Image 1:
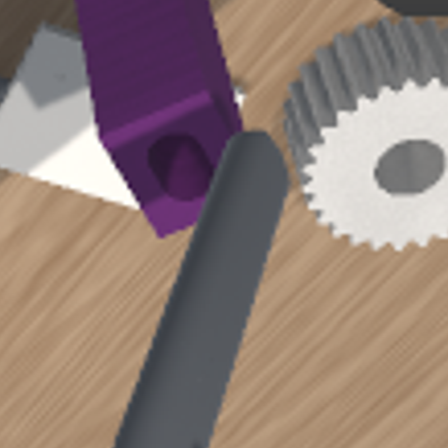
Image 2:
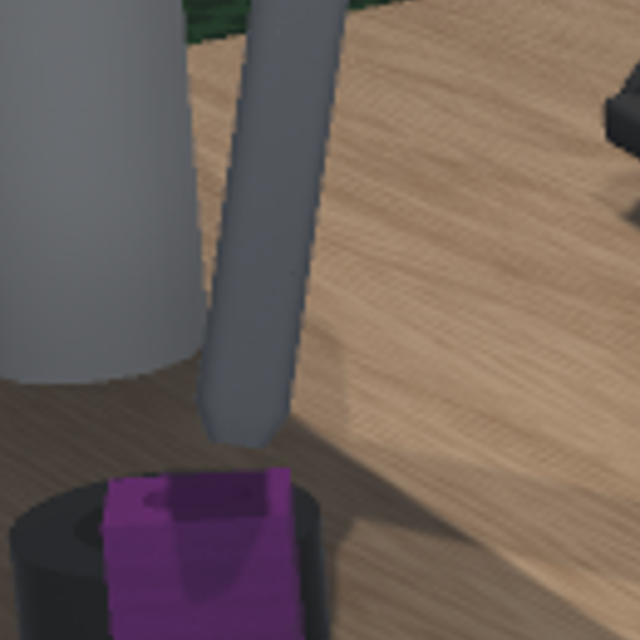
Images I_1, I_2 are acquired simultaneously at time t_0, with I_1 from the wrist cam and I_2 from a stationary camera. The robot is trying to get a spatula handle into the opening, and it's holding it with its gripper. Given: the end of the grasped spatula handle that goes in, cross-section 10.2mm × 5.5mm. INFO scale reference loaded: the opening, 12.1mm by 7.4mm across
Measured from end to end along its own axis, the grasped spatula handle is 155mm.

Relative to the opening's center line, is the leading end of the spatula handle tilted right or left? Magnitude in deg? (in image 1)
Right, 20 deg

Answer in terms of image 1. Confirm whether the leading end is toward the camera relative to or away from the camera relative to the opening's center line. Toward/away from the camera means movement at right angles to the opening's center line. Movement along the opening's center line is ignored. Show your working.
Image 1: leading end at (264, 148), opening at (181, 167)
Image 2: leading end at (236, 445), opening at (197, 496)
Let g be the gap along the axis, d the offset away from image 1's camera, and s the offset to the right in image 1
s ≈ 10.7 mm
In image 1 it looks -0.1 mm out along the axis: 0.64 g + 0.77 d - 0.03 s = -0.1
In image 2 it looks 5.1 mm out along the axis: 0.94 g + 0.09 d - 0.32 s = 5.1
Solving: g = 9.8 mm, d = -7.9 mm
Answer: Toward

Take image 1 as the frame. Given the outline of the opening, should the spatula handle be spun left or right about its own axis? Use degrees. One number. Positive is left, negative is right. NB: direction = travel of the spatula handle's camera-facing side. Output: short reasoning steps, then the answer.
Across its leading end, its midline runs from (251, 129) to (277, 166)
Matched to the opening, that would run from (255, 128) to (273, 167)
So it's rolled about 11° left
Answer: -11

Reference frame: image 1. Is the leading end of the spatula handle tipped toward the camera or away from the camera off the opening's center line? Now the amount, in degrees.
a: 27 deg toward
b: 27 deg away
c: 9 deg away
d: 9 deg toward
c
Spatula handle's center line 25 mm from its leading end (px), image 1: (222, 269)
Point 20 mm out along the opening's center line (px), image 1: (204, 268)
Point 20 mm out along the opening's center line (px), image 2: (181, 322)
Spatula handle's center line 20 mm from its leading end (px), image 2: (263, 257)
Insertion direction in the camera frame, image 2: [0.11, 0.94, 0.33]
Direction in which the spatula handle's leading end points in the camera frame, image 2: [-0.14, 0.99, 0.06]
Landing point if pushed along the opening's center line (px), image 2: (244, 531)
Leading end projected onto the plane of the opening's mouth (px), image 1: (250, 101)

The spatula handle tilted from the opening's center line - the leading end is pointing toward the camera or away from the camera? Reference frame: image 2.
Toward

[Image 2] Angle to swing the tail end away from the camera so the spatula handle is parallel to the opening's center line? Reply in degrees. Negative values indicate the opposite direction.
-17
